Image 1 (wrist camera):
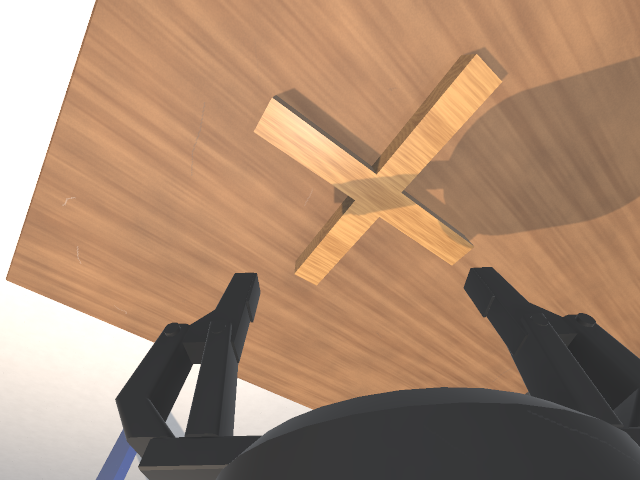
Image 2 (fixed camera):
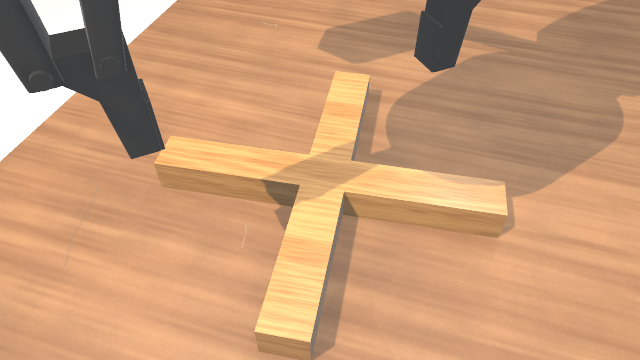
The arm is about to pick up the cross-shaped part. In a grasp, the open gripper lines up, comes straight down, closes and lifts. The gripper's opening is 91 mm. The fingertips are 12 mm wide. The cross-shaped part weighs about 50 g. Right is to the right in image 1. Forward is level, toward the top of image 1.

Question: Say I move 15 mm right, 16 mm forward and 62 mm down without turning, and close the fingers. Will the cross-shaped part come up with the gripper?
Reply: Yes

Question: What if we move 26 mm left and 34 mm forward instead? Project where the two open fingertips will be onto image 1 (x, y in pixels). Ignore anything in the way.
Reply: (177, 213) and (423, 207)

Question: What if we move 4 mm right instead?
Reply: (267, 282) and (474, 277)

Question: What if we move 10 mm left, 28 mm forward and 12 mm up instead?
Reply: (212, 244) and (477, 238)

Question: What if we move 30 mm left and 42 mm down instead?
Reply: (219, 234) and (379, 230)

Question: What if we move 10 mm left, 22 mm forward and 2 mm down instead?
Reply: (228, 238) and (456, 233)

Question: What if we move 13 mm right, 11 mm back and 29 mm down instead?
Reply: (293, 263) and (458, 259)

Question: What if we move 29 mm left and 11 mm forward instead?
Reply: (186, 263) and (405, 258)
